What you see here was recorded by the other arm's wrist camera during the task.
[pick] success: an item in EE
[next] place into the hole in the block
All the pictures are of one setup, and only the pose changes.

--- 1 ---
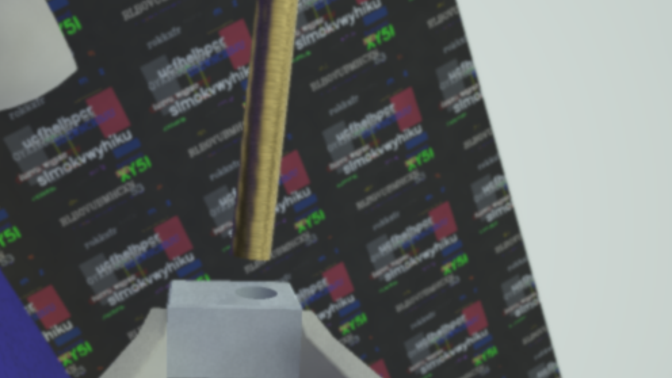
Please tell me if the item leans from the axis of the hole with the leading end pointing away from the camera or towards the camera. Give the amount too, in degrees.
7° towards
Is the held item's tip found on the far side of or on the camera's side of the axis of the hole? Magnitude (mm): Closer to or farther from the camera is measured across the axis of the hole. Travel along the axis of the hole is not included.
1.7 mm to the far side
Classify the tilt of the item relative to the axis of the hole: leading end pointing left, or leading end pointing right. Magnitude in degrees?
4° left

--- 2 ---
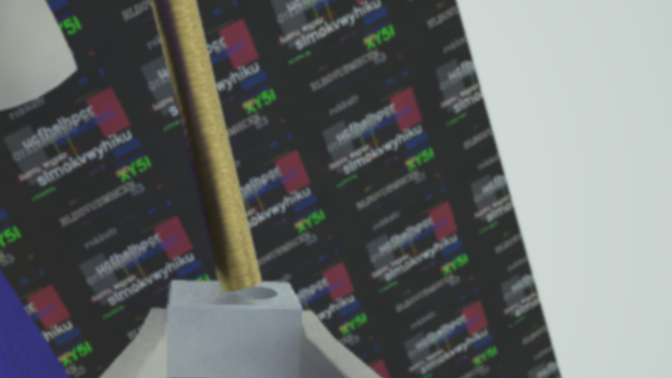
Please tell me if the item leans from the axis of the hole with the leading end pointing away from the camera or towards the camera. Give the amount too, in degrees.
4° towards
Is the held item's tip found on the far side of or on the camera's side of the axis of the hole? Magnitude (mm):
5.2 mm to the camera's side
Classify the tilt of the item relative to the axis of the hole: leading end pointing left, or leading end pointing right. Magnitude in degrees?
15° right

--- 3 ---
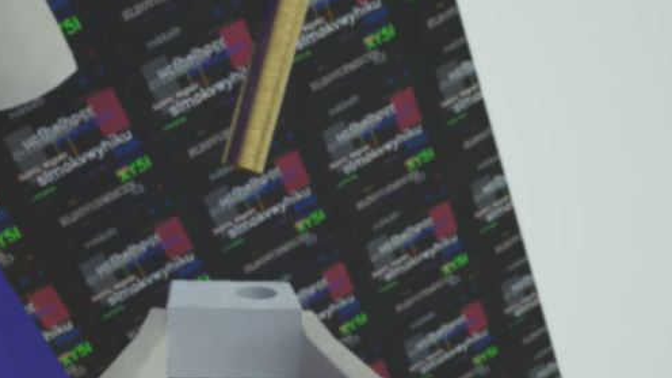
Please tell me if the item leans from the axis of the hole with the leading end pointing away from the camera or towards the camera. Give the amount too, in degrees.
11° towards
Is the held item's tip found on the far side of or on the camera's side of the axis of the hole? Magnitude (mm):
0.3 mm to the far side
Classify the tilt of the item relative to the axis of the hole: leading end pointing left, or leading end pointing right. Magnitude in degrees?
13° left
